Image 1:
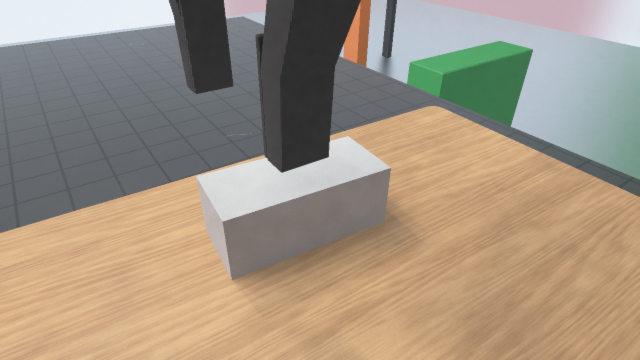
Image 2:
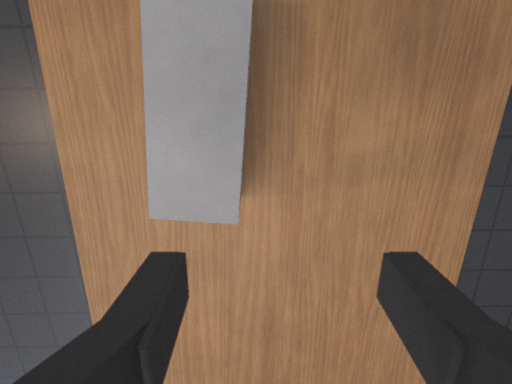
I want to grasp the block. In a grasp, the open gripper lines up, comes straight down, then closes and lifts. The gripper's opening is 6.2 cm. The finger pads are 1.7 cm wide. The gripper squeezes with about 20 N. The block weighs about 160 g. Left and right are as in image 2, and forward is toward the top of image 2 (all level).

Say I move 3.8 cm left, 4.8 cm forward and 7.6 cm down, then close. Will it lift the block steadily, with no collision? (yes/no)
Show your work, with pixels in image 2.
Open fingertips: (135, 106) and (258, 106)
Their height above the table: 2.3 cm
Way in: clear.
The fingers overlap it by 1.7 cm from their tips.
Width at the pads: 4.6 cm
Once gripped, the pads press on it head-on.
Weight: about 160 g
Center of mass: (201, 117), 0.6 cm horizontally from the middle of where it's gripped
The pads can hold that.
Answer: yes

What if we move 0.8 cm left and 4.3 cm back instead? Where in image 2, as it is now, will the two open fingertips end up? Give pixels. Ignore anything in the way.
(174, 374) and (342, 374)

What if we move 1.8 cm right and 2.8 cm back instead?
(244, 343) and (418, 342)

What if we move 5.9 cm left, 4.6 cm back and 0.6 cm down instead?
(47, 367) and (206, 367)
